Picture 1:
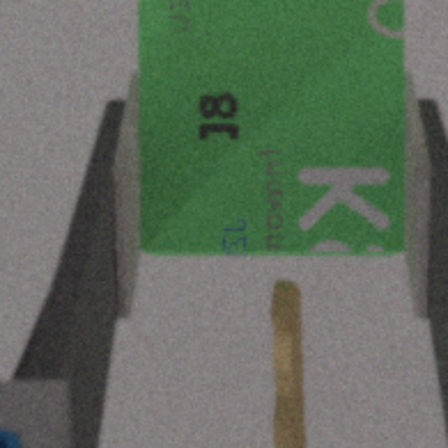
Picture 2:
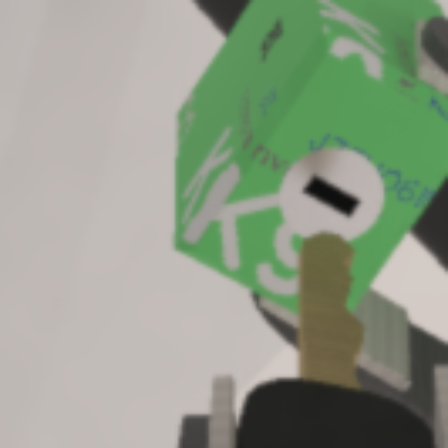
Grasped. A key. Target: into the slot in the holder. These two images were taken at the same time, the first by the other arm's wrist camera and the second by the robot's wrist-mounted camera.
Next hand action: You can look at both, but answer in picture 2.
Swing the key's tail end 3° right, pivoting on its leading end. Roll it 19° clockwise, as seen from its tail end. Shift the key 1.2 mm right. Then slide it straight in.
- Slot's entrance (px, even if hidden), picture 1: (275, 215)
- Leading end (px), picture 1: (283, 284)
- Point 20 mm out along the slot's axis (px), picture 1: (276, 351)
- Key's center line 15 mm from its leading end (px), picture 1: (287, 382)
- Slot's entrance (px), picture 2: (331, 196)
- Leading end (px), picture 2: (329, 242)
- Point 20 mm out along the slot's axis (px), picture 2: (345, 278)
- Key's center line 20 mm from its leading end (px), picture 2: (332, 334)
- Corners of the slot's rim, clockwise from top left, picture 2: (313, 173), (362, 200), (349, 218), (301, 191)
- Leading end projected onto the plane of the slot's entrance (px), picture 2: (322, 200)
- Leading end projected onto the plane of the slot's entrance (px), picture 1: (283, 212)

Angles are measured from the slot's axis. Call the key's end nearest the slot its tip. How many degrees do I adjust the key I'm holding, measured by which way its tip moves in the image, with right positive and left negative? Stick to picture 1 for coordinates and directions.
2°

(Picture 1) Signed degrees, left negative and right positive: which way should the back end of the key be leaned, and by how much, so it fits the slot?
-2°

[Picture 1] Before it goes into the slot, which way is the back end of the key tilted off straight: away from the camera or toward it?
The back end is tilted 3° away from the camera.

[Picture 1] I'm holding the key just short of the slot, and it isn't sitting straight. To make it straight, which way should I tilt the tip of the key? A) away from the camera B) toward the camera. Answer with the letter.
A
